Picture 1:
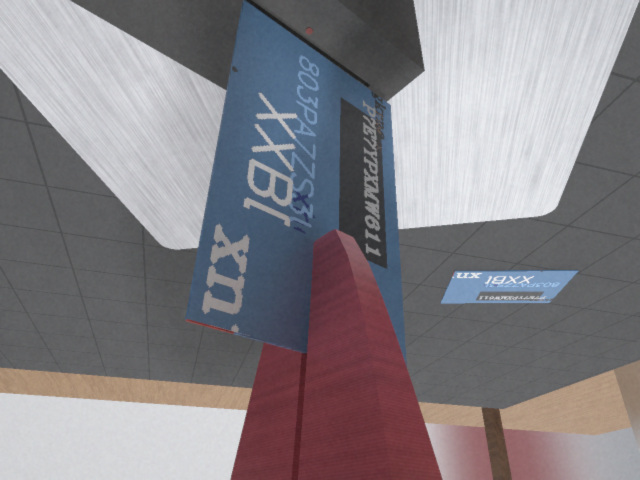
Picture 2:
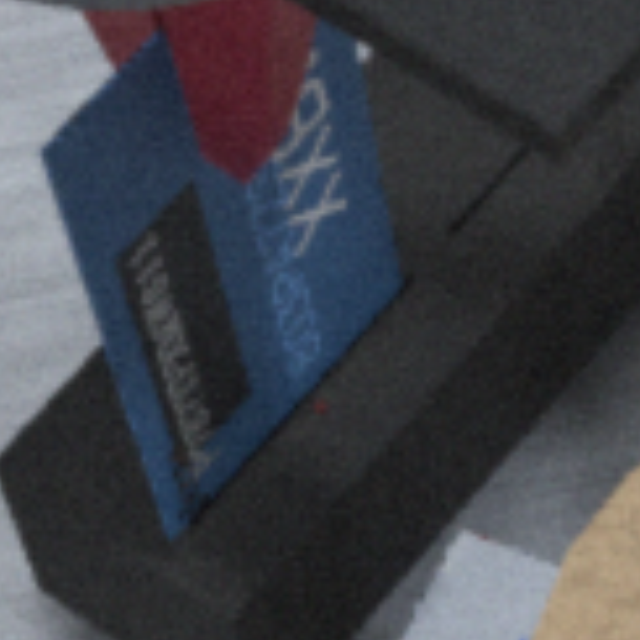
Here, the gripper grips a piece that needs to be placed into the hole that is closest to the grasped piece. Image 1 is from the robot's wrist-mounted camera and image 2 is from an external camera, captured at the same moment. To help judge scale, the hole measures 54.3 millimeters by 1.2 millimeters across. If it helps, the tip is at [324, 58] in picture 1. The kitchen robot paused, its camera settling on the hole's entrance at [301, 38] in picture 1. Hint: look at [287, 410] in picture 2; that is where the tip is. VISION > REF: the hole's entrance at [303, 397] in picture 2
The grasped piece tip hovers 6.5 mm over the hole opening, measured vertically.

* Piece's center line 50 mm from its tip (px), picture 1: [318, 203]
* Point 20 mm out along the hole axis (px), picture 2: [287, 318]
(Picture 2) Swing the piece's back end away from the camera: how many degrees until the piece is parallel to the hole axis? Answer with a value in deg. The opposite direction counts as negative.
-1
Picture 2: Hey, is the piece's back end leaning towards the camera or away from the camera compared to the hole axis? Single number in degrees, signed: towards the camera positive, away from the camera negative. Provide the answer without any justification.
-1
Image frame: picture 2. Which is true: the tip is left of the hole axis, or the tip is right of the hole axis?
Left
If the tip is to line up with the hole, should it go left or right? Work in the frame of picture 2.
Right
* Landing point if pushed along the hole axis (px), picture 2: [292, 434]
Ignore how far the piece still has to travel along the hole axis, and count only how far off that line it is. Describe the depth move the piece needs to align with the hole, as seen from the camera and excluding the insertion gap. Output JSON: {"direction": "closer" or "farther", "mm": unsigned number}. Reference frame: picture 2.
{"direction": "farther", "mm": 6}
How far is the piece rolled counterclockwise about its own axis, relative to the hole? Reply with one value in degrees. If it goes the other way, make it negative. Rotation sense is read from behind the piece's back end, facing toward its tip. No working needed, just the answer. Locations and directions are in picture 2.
0
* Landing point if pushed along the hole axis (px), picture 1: [324, 44]
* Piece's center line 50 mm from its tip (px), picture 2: [232, 193]
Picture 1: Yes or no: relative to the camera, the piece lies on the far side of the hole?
Yes
